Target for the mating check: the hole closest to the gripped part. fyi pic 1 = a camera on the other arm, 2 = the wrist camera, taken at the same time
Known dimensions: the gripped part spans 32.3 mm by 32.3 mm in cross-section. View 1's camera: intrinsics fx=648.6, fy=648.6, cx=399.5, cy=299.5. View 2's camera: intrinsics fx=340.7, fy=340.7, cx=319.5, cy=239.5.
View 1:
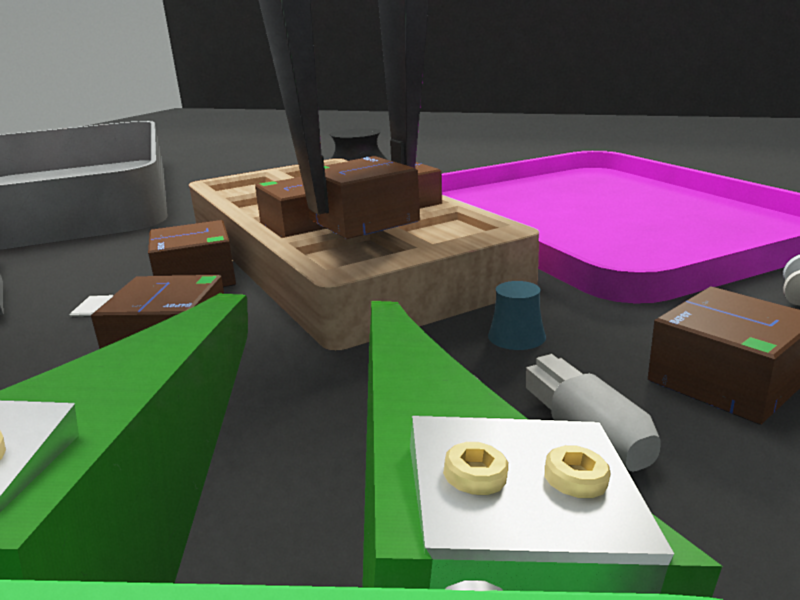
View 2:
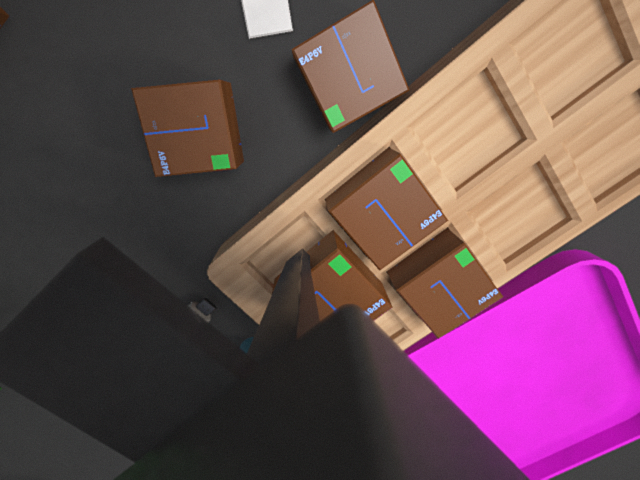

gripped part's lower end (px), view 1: (363, 221)
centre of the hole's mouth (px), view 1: (350, 245)
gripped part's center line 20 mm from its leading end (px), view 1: (359, 170)
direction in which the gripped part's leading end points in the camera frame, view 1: [0.06, 0.91, 0.41]
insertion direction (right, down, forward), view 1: [0.05, 0.91, 0.40]
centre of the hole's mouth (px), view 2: (299, 268)
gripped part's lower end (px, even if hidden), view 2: (328, 279)
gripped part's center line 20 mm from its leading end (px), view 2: (332, 304)
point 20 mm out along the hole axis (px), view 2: (299, 291)
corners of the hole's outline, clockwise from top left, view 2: (245, 264), (304, 217), (352, 271), (296, 313)
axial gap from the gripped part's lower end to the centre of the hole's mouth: 6 mm
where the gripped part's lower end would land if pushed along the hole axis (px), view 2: (327, 273)
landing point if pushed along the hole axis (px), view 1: (364, 235)
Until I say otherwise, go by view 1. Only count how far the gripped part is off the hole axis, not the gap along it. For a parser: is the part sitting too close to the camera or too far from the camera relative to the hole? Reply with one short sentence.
It is too far from the camera.
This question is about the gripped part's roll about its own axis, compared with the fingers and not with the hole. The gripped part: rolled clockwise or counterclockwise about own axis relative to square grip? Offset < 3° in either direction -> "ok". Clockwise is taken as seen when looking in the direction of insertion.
ok
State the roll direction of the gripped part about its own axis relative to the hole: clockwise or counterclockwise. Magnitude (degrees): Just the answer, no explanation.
counterclockwise, 2°
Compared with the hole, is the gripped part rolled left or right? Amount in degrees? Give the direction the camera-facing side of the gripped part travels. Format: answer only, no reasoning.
right, 2°
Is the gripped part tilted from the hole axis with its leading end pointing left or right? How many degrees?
right, 1°
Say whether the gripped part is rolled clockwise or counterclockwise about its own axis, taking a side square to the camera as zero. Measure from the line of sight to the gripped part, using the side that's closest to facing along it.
counterclockwise
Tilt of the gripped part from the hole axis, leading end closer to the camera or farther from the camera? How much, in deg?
0°
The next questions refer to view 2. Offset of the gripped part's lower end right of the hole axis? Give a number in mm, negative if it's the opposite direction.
12
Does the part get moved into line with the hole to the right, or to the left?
left
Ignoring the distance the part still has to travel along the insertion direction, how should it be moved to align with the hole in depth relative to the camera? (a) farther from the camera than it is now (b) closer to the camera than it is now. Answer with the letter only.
b
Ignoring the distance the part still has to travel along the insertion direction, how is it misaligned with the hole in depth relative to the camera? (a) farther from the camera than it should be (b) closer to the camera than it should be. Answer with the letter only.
a
